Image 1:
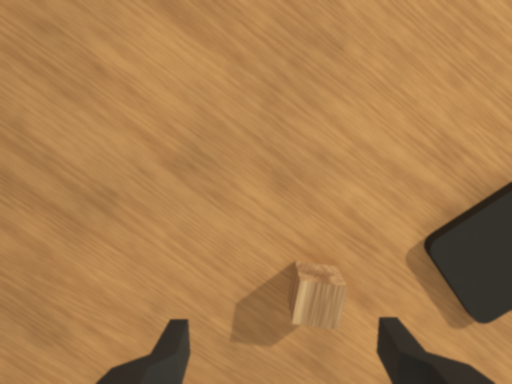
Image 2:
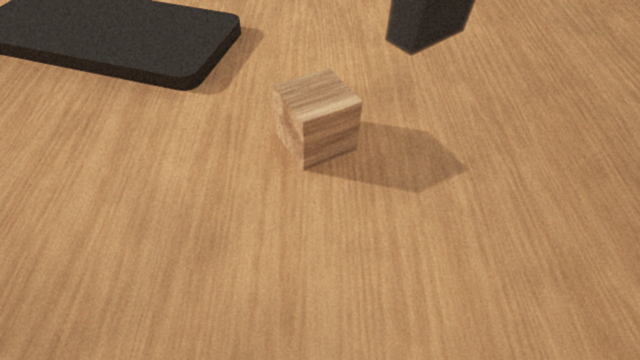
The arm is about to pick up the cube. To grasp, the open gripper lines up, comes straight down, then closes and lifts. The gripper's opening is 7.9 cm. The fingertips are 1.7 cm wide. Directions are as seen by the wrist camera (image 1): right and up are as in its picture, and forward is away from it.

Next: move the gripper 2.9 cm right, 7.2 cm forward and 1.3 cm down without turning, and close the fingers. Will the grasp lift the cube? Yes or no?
No
